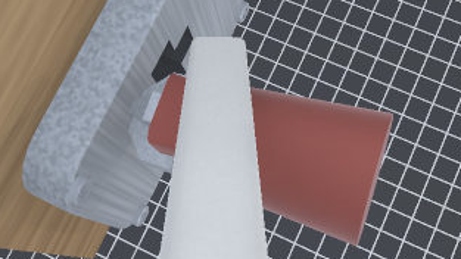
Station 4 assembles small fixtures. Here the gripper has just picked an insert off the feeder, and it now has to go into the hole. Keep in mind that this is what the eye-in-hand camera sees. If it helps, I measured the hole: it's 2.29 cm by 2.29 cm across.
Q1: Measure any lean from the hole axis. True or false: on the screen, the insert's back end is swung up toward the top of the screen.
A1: True
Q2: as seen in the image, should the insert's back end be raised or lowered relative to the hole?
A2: it should be lowered.
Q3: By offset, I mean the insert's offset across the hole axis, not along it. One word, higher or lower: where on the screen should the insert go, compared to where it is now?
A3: higher
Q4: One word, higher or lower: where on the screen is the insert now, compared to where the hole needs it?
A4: lower
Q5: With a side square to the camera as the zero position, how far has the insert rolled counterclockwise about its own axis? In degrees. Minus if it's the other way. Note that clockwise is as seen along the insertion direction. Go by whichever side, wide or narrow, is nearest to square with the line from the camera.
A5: -11
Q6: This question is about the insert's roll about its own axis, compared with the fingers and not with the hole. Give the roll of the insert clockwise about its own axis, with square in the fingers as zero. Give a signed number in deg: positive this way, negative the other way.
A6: -24
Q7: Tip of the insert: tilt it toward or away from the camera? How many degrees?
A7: Toward, 4°
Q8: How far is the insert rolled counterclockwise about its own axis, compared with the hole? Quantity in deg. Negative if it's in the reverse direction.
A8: 0
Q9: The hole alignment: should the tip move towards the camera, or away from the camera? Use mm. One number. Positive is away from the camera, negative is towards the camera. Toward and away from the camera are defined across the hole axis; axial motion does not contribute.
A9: 12.7
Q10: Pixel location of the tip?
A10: (137, 112)
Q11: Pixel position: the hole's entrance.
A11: (169, 73)
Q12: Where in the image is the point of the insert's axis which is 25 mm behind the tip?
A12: (245, 144)
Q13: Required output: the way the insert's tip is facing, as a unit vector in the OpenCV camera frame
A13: [-0.93, -0.26, 0.26]
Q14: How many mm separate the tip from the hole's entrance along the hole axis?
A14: 1.1 mm
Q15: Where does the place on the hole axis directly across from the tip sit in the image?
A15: (173, 75)
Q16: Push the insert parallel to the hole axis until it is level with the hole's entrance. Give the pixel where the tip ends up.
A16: (133, 110)
